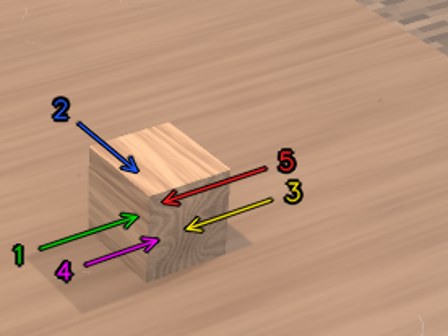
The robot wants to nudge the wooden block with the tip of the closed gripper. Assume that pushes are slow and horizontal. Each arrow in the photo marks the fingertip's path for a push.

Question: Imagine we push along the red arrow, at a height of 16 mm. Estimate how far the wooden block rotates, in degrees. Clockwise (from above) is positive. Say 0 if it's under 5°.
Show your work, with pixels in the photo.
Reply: The push goes from (265, 168) to (164, 202).
In the photo, it goes mostly left.
The center of mass is at (157, 200).
The push's line passes through the center of mass.
Pushing left, through the center of mass, slides it with almost no turn.
Answer: 0
